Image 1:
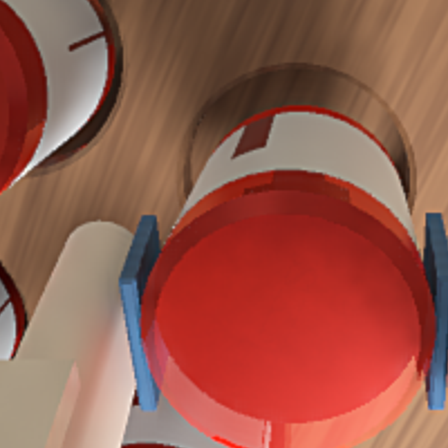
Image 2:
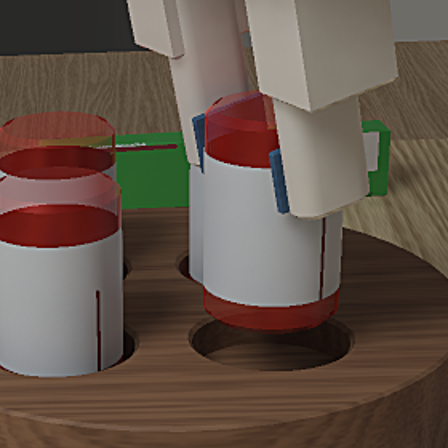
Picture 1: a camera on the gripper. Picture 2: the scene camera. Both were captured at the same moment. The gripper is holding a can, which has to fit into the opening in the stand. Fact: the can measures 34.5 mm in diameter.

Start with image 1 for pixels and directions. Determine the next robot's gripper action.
It's lined up and straight, so slide it straight in.
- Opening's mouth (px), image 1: (295, 183)
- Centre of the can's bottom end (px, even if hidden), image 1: (300, 202)
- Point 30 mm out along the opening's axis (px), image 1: (288, 237)
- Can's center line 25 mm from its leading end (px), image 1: (295, 252)
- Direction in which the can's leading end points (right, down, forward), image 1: [-0.03, -0.38, 0.92]
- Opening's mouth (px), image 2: (270, 337)
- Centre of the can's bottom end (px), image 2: (269, 310)
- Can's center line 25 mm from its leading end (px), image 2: (272, 219)
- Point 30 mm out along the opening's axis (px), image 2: (274, 229)
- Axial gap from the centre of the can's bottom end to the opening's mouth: 8.3 mm
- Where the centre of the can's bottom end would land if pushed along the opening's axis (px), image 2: (269, 339)
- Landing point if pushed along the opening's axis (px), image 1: (302, 189)
